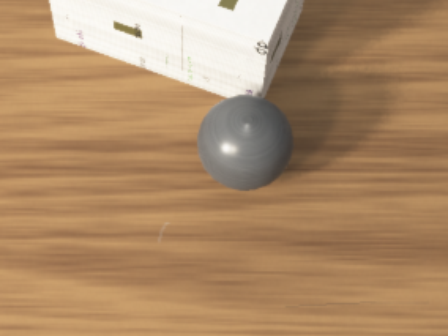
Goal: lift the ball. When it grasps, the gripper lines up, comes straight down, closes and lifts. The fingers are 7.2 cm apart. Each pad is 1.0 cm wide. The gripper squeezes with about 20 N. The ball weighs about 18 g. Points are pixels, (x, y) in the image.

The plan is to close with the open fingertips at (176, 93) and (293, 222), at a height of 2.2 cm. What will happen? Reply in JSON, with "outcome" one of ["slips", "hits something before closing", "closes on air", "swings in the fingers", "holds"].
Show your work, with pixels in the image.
Way in: clear.
The fingers overlap it by 1.6 cm from their tips.
Width at the pads: 3.6 cm
Once gripped, the pads press on it about 20° from head-on.
Weight: about 18 g
Center of mass: (245, 142), 0.8 cm horizontally from the middle of where it's gripped
The pads can hold that.
Answer: {"outcome": "holds"}
